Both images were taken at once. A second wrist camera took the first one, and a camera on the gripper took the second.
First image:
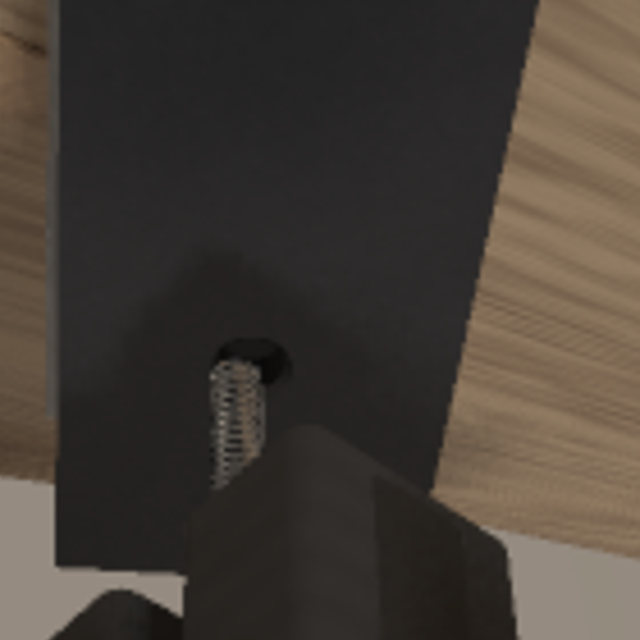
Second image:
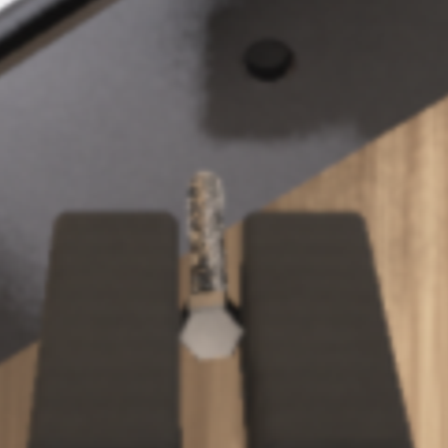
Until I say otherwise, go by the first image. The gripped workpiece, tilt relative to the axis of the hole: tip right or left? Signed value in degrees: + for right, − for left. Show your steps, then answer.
Tip at (235, 377)
10 mm back along its center line: (237, 502)
If it were straight, that would be at (234, 500)
The difference has a component of 3.4 px right
At about 18.61 px/mm, that's 3.4 / 18.61 = 0.2 mm
Its tail end leans asin(0.2 / 10) = 1° that way, so its tip points left
Answer: -1
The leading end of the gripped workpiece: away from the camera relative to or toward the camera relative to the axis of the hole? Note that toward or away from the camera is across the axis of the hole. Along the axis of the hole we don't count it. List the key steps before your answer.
The first image: tip at (235, 377), hole at (251, 369)
The second image: tip at (204, 185), hole at (268, 64)
Let g be the gap along the axis, d the offset away from the first image's camera, and s the offset to the right in the first image
s ≈ -1.0 mm
In the first image it looks 0.5 mm out along the axis: 0.65 g + 0.76 d = 0.5
In the second image it looks 9.8 mm out along the axis: 0.45 g - 0.46 d - 0.76 s = 9.8
Solving: g = 11.1 mm, d = -8.8 mm
Answer: Toward
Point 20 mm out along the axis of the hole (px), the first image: (251, 597)
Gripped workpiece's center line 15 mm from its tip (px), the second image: (208, 279)
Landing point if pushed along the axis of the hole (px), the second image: (201, 124)
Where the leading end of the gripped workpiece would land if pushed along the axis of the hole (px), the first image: (236, 257)
